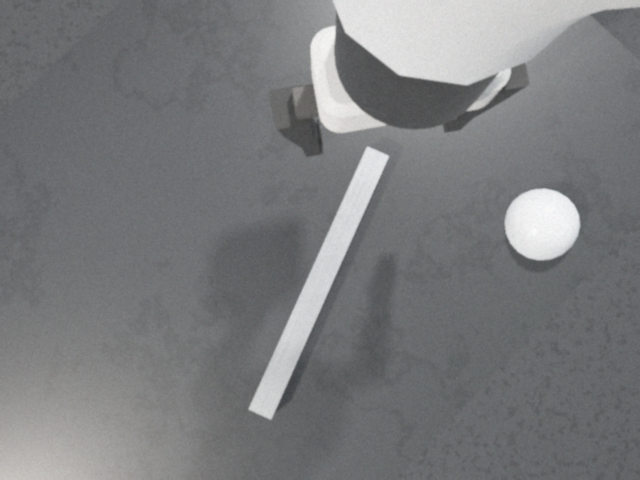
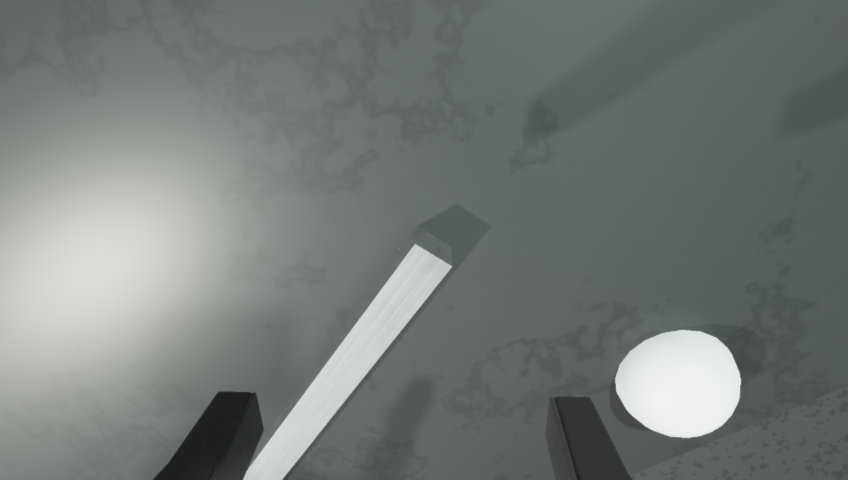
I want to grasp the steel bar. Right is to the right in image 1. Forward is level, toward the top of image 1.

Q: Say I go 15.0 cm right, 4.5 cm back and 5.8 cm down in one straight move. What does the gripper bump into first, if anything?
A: Nothing
